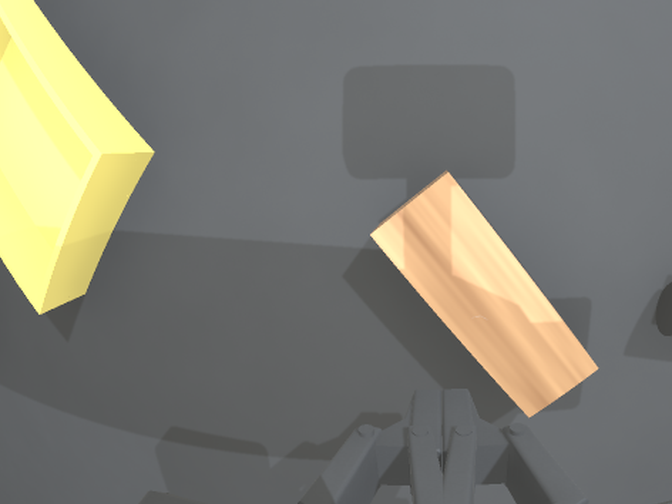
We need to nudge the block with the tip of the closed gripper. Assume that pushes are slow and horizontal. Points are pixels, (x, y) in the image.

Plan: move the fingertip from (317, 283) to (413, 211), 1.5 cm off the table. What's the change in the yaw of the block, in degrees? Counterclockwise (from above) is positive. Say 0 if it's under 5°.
-28
